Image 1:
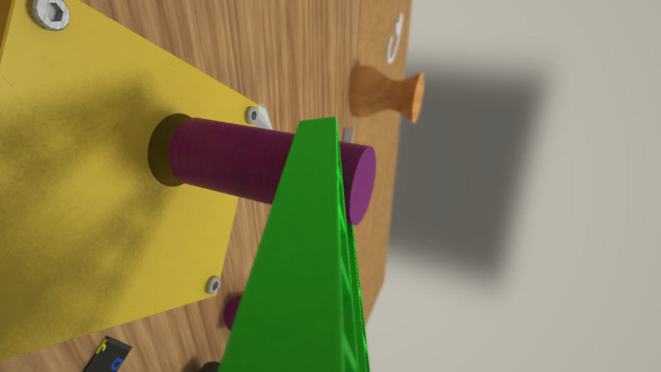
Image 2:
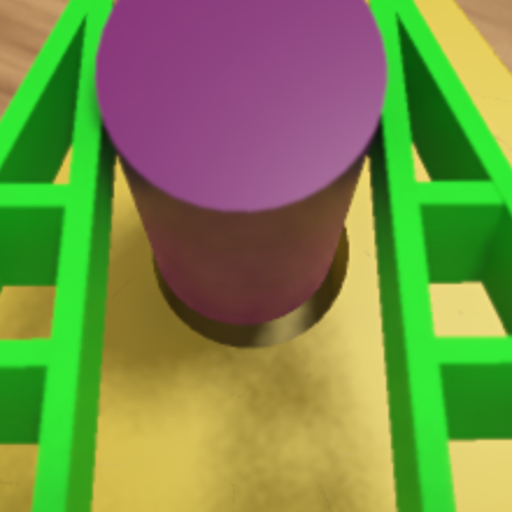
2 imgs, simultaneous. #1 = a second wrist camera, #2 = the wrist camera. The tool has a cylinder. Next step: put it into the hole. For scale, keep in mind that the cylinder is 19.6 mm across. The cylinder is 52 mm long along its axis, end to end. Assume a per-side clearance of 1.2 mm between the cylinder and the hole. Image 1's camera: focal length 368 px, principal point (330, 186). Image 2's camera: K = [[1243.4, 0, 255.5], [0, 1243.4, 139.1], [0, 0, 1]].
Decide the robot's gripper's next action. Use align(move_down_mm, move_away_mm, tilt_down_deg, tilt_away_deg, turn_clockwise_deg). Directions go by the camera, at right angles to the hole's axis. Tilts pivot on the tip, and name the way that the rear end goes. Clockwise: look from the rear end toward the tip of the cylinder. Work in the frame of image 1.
align(0.8, 0.3, 0, 0, 0)
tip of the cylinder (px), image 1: (194, 151)
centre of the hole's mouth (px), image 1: (178, 150)
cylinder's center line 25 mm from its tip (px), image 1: (268, 166)
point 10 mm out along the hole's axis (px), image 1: (204, 156)
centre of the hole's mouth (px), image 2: (250, 249)
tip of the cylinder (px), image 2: (244, 233)
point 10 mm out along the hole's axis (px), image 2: (251, 230)
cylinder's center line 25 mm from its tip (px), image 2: (243, 173)
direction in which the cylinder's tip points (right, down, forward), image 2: [0.00, 0.28, 0.96]
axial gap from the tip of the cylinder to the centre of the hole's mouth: 6 mm
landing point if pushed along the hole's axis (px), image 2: (244, 245)
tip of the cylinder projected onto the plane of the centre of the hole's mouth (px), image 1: (177, 147)
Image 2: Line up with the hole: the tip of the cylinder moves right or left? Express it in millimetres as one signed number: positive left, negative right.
-1
